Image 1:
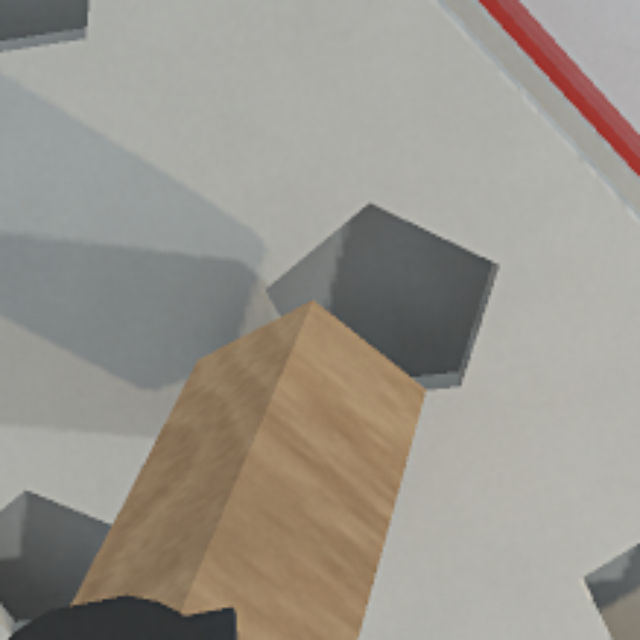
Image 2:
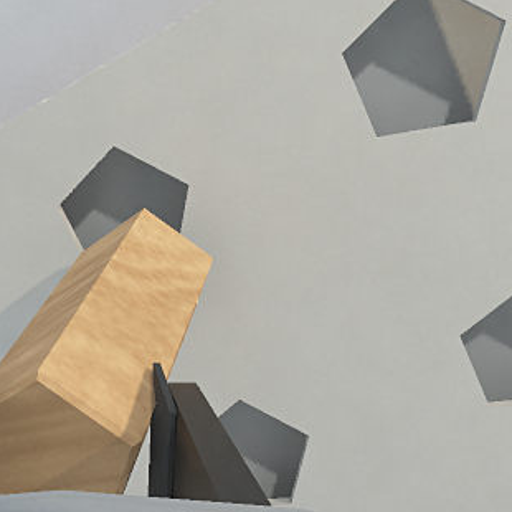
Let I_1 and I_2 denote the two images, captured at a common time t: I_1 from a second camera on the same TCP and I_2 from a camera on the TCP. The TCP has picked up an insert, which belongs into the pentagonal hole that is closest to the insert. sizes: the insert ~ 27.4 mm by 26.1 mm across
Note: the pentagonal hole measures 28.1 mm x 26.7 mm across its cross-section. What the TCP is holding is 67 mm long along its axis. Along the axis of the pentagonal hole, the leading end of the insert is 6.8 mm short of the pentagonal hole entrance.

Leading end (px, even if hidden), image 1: (310, 402)
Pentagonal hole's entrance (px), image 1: (381, 313)
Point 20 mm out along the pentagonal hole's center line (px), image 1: (389, 410)
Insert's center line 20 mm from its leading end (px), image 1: (273, 498)
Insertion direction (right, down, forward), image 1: [0.08, -0.63, 0.77]
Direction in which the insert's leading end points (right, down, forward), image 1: [0.28, -0.58, 0.76]
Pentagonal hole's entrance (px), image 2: (125, 217)
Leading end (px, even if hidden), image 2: (147, 274)
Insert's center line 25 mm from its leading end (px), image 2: (117, 328)
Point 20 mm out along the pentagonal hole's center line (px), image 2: (110, 234)
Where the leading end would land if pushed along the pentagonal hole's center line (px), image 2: (150, 267)
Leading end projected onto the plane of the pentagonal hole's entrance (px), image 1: (309, 370)
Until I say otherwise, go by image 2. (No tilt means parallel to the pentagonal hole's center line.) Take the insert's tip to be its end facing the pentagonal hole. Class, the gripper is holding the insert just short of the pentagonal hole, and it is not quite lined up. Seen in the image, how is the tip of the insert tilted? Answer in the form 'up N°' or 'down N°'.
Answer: up 11°
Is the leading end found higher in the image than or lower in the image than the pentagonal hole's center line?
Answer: Lower
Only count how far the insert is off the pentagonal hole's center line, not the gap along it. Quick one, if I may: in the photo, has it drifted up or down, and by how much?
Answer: Down, 10 mm
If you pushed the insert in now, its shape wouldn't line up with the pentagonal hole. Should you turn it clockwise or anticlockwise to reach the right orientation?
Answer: Turn it anticlockwise.
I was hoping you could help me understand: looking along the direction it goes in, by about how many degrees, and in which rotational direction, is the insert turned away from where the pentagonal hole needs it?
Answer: 9° clockwise
